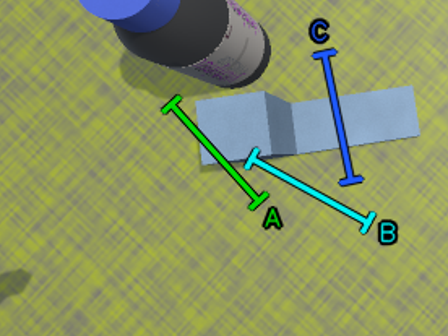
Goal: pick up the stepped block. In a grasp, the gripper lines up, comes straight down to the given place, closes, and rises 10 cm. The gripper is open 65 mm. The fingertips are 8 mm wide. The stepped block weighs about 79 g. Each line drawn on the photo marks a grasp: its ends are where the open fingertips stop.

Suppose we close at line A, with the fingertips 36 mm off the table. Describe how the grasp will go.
It slips out as the fingers close.
